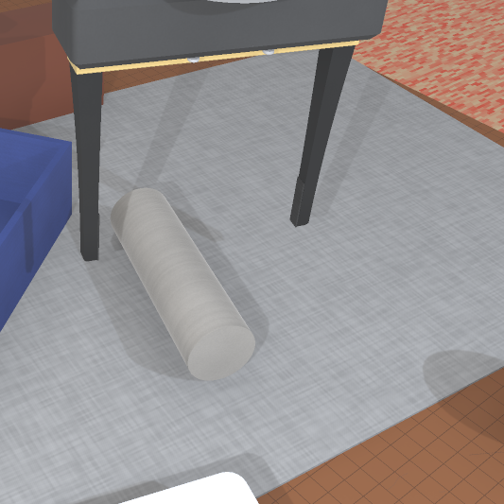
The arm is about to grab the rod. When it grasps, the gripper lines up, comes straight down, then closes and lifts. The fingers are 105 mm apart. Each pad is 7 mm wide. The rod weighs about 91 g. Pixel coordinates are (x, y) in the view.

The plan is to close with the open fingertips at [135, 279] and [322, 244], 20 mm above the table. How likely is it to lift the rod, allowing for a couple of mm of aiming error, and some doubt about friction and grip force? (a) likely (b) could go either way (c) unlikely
b
